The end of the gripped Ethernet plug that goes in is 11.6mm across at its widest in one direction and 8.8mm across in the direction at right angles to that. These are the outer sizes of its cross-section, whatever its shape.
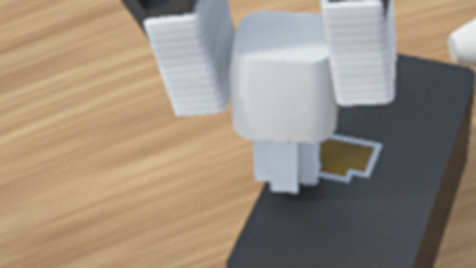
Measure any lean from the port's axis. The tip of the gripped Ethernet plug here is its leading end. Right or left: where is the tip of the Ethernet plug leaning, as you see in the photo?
left
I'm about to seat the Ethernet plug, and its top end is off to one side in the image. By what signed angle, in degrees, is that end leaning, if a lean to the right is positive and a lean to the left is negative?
4°
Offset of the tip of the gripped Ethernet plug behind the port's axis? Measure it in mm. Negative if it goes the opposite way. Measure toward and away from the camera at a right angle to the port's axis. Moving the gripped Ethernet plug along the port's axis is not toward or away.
-5.9
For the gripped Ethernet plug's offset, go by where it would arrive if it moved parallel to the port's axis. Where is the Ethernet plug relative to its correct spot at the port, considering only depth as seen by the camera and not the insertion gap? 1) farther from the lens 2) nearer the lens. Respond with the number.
2
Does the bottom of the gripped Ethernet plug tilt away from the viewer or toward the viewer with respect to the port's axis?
away
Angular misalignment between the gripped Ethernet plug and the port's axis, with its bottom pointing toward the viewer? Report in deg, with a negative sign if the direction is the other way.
-2
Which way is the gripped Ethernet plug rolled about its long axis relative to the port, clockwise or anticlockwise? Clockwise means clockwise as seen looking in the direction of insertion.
anticlockwise
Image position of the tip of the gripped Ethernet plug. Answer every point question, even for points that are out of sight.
(287, 170)
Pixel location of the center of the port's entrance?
(341, 153)
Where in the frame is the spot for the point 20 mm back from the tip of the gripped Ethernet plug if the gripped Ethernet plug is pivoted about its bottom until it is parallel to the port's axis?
(276, 92)
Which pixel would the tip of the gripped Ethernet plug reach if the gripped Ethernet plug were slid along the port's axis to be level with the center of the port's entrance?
(289, 181)
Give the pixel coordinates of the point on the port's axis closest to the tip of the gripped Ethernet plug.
(340, 141)
